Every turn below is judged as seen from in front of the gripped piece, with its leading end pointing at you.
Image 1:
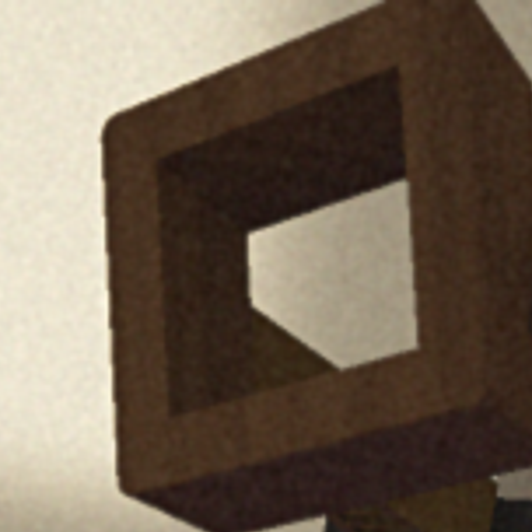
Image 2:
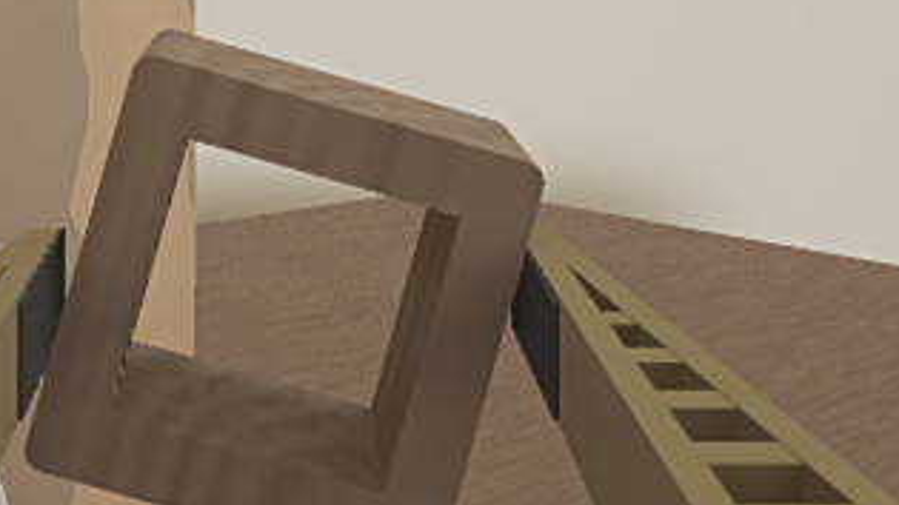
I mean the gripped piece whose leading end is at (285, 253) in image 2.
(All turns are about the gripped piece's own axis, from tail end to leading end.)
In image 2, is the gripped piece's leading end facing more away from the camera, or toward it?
Away
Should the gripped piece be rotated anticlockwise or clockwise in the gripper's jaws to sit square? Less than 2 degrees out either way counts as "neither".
Clockwise
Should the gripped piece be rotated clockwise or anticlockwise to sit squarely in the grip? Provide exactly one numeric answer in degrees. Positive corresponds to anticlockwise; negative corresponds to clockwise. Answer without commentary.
-15.8
